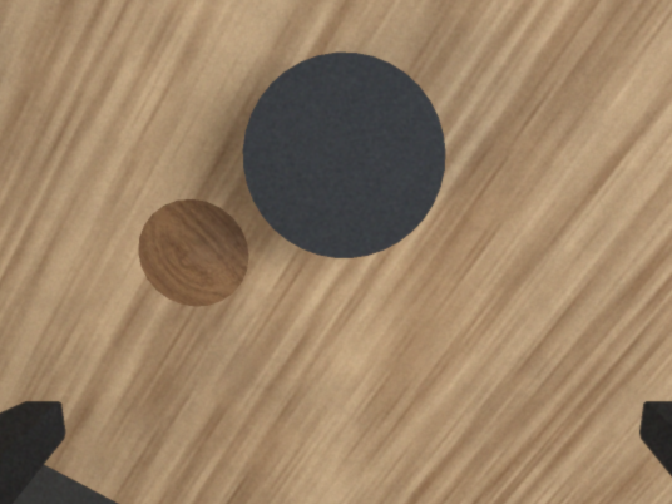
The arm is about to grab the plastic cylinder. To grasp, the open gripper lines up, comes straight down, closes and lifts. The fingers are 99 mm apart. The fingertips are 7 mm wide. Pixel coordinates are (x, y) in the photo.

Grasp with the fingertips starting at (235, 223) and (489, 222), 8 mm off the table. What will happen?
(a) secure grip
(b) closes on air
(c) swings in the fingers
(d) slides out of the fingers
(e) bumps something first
d
